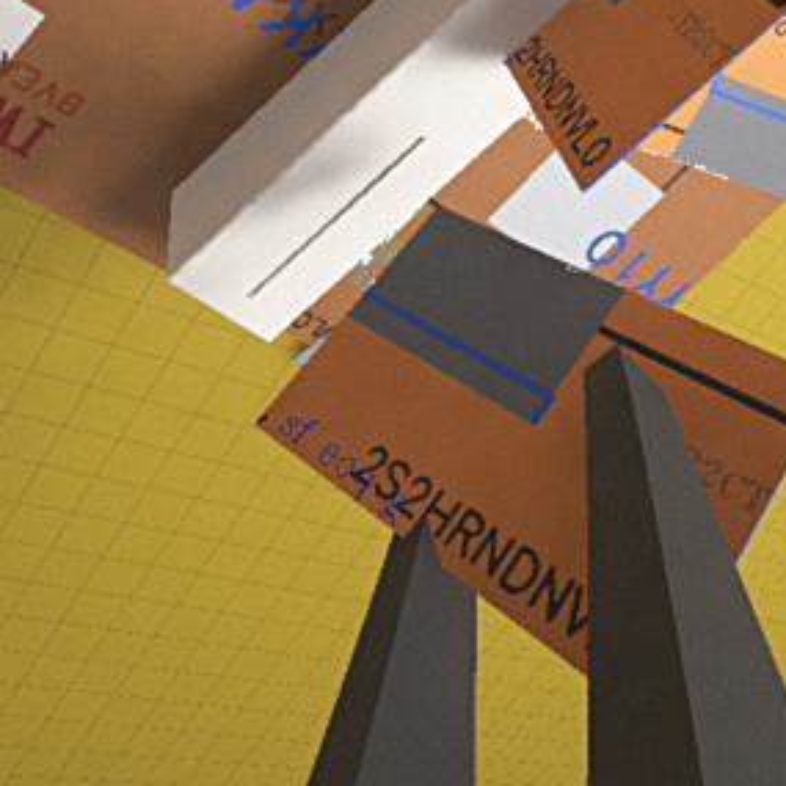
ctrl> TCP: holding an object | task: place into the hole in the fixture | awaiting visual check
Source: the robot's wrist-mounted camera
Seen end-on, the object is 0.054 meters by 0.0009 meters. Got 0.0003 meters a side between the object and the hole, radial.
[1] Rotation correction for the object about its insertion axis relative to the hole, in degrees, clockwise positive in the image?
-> -15.5

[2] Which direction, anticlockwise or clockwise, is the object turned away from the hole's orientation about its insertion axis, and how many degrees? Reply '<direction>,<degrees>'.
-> clockwise,15.5

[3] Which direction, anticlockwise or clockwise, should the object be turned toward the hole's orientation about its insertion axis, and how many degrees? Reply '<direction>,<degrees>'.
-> anticlockwise,15.5

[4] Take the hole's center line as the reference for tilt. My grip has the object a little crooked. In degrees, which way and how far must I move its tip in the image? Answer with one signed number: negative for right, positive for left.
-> -33.7°

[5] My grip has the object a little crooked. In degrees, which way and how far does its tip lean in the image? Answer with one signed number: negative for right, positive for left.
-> 33.7°

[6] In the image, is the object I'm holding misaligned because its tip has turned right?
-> No

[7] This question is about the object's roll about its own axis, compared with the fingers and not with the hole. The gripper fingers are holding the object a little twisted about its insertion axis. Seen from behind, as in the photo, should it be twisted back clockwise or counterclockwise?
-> Counterclockwise

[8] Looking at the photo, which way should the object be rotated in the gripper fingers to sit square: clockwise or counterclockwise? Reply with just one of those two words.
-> counterclockwise

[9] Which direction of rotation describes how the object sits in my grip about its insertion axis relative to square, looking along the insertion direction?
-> Clockwise

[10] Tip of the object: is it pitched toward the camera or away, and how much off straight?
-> Away, 2.7°
